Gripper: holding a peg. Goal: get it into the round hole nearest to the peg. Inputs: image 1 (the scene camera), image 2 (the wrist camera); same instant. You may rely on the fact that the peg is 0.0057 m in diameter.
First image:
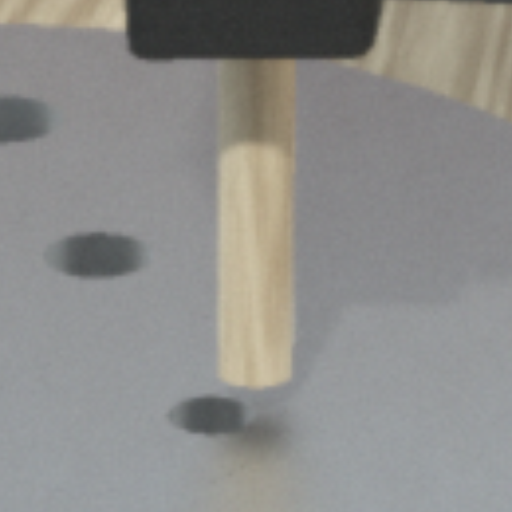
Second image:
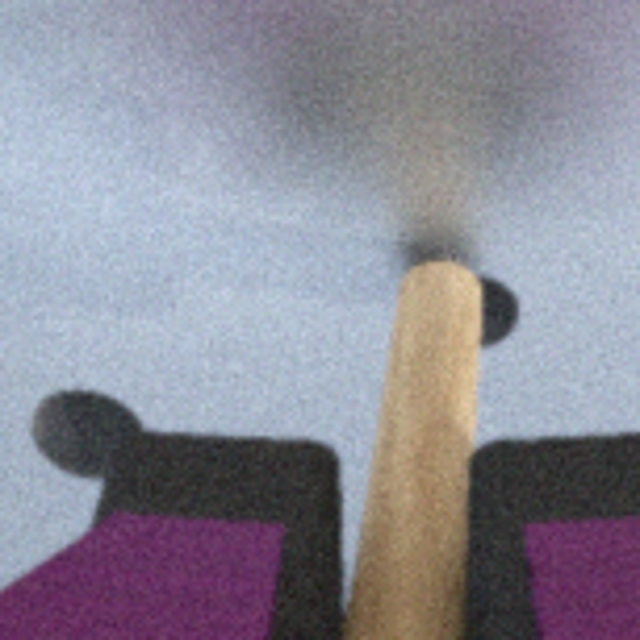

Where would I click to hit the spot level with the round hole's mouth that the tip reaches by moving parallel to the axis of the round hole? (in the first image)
(254, 403)
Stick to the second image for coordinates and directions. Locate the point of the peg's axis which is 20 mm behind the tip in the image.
(423, 461)
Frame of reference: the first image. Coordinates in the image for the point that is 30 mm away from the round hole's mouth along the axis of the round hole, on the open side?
(210, 46)
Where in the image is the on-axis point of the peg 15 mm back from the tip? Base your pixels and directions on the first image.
(256, 187)
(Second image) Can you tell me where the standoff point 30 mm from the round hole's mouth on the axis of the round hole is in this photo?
(495, 578)
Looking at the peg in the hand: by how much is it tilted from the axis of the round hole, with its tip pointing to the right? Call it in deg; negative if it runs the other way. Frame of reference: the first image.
0
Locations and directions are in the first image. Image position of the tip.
(254, 373)
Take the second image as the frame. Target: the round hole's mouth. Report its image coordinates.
(473, 313)
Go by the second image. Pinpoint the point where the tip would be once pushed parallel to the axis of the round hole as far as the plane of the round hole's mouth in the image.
(439, 277)
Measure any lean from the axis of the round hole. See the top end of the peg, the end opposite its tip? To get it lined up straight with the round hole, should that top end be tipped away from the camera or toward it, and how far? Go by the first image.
Toward the camera, 4 degrees.
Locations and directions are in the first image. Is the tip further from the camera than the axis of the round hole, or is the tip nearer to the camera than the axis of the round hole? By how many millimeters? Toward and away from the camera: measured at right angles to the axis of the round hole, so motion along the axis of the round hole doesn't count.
2.1 mm further
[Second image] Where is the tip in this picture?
(440, 295)
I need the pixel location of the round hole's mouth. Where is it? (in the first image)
(210, 415)
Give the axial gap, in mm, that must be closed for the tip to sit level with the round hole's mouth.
2.6 mm
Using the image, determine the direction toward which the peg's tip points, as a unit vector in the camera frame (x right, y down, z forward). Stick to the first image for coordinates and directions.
[-0.01, 0.92, 0.38]
